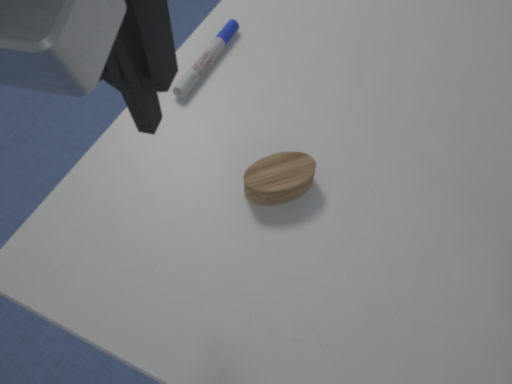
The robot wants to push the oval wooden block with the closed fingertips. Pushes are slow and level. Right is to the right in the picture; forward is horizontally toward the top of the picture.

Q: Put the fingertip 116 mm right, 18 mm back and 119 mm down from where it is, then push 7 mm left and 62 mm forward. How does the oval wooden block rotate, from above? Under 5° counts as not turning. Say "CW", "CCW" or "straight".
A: CCW
